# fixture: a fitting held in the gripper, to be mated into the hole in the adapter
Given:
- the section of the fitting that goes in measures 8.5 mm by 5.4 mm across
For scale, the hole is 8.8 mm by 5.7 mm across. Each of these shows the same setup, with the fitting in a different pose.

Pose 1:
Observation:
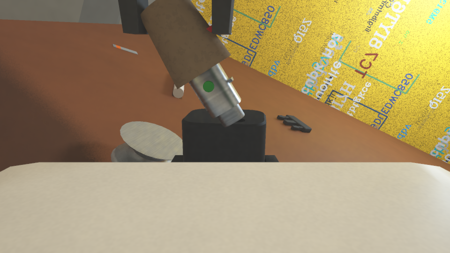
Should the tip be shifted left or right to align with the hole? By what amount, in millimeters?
Left, 0.2 mm
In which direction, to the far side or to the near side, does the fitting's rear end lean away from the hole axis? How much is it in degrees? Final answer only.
Far side, 1.4 degrees
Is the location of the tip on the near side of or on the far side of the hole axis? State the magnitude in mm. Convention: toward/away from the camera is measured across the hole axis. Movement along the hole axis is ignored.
Near side, 10.3 mm
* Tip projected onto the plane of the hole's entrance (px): [234, 127]

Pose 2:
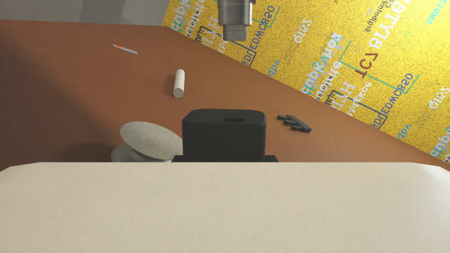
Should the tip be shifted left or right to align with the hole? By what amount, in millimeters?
0.0 mm
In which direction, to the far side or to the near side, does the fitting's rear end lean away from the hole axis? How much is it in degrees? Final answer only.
0.0 degrees
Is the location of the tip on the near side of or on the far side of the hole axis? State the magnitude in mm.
0.0 mm
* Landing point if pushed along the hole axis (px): [233, 120]

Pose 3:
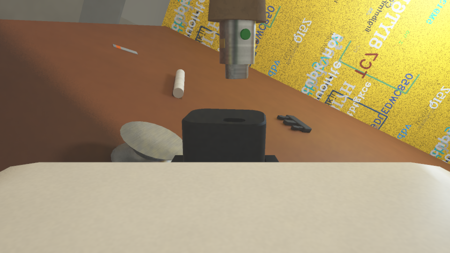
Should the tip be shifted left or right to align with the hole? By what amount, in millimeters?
Left, 0.8 mm
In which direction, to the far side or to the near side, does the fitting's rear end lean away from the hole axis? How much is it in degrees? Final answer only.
Far side, 0.7 degrees
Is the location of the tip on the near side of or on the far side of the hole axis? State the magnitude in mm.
Near side, 1.4 mm
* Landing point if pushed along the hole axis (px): [236, 121]

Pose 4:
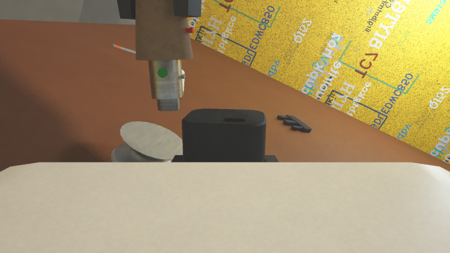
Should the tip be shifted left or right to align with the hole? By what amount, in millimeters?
Right, 24.7 mm
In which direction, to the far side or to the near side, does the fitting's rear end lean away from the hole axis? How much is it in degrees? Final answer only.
Near side, 1.5 degrees
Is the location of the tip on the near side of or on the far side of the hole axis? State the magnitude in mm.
Far side, 6.4 mm
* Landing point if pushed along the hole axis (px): [169, 117]

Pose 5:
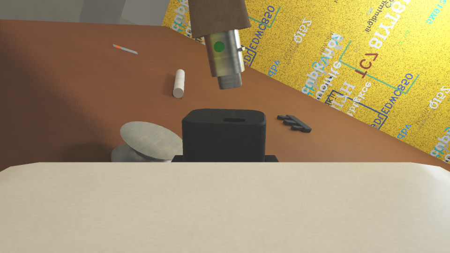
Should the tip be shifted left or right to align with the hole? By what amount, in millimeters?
Right, 1.3 mm
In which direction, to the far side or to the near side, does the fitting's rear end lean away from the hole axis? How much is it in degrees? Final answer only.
Near side, 0.9 degrees
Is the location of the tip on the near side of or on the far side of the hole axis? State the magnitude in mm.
Near side, 0.7 mm
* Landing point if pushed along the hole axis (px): [230, 120]

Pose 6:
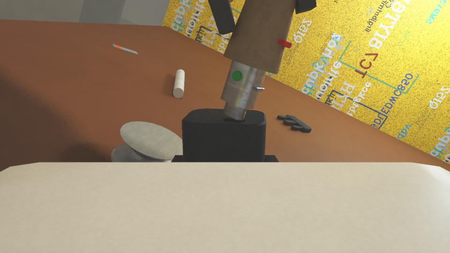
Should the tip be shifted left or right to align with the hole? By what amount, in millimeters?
Right, 0.4 mm
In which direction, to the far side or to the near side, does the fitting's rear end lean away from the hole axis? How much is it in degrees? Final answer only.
Near side, 1.0 degrees
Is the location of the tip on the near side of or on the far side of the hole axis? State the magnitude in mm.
Near side, 3.9 mm
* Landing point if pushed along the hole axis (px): [232, 122]

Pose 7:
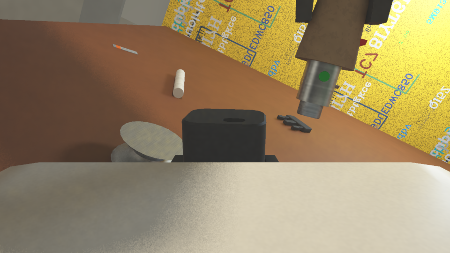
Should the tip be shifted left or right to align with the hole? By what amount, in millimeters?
Left, 27.0 mm
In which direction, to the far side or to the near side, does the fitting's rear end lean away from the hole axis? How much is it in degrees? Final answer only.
Far side, 6.2 degrees
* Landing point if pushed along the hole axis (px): [307, 122]

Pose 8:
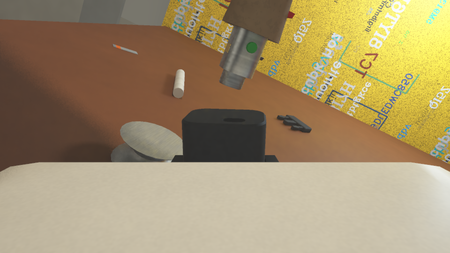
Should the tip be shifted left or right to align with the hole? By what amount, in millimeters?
Right, 1.6 mm
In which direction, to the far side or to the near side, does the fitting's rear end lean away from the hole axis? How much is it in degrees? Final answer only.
Near side, 1.3 degrees
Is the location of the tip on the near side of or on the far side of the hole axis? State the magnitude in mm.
Near side, 3.9 mm
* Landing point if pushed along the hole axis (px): [229, 122]
